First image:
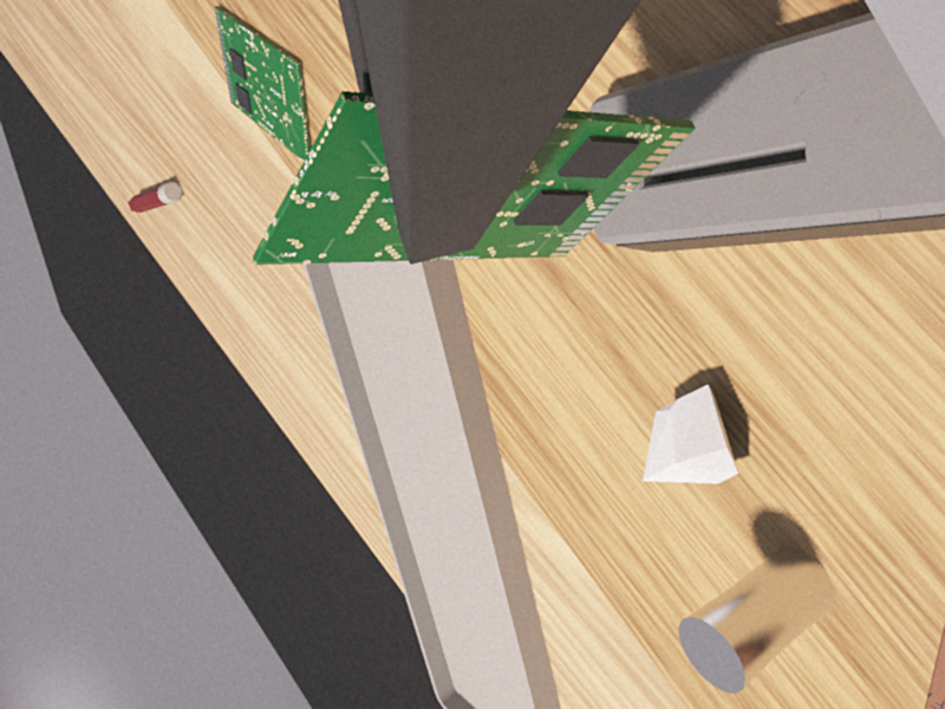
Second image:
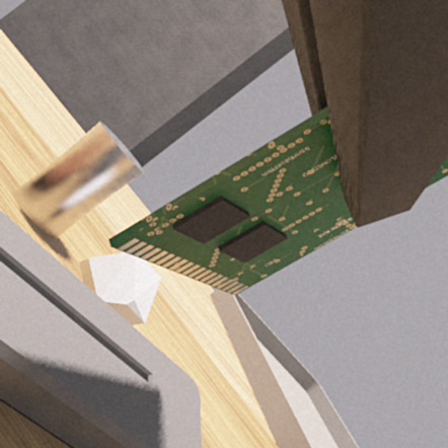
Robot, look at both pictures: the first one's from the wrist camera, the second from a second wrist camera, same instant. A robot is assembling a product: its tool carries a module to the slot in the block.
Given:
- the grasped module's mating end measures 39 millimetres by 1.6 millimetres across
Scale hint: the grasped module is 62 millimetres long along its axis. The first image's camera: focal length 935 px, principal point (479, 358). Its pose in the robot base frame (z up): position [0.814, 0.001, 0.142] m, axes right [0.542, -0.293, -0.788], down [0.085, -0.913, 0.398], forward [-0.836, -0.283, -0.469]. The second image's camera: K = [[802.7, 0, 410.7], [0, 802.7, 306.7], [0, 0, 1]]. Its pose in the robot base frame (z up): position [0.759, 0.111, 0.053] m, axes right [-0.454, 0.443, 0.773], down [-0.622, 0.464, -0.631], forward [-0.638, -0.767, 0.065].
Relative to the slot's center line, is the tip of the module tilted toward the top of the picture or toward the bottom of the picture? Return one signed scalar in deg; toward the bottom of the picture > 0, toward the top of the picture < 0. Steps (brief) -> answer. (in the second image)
Tip at (178, 271)
30 mm back along its center line: (313, 192)
If it were straight, that would be at (316, 195)
The difference has a component of 3.2 px toward the top of the picture
At about 5.64 px/mm, that's 3.2 / 5.64 = 0.6 mm
Its rear end leans asin(0.6 / 30) = 1° that way, so its tip points toward the bottom of the picture
So: 1

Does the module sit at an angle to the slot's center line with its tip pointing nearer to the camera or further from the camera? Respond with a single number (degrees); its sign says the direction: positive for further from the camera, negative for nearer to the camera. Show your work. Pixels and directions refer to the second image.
If it were straight, the module would be seen about 68° from end-on
It's seen about 65° from end-on
Its rear end leans 68 - 65 = 3° nearer to the camera, so its tip points further from the camera
So: 3

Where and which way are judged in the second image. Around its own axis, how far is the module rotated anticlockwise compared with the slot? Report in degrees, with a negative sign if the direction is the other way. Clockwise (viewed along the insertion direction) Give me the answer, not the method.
29

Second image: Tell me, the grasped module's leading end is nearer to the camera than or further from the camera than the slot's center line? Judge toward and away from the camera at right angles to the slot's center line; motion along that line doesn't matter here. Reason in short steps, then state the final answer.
The second image: tip at (178, 271), slot at (80, 320)
The first image: tip at (623, 194), slot at (714, 168)
Let g be the gap along the axis, d the offset away from the second image's camera, and s the offset downward in the second image
s ≈ 0.8 mm
In the second image it looks 19.2 mm out along the axis: 0.87 g + 0.49 d = 19.2
In the first image it looks 4.7 mm across the axis (down is positive): 0.91 d - 0.42 s = 4.7
Solving: g = 19.0 mm, d = 5.5 mm
So: further
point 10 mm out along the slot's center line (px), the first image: (674, 167)
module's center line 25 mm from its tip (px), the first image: (507, 192)
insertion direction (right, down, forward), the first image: [0.85, -0.10, 0.52]
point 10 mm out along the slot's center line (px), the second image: (125, 295)
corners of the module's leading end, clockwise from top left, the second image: (107, 239), (231, 289), (234, 295), (110, 247)
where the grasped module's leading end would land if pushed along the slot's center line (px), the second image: (96, 316)
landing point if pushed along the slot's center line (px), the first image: (701, 193)
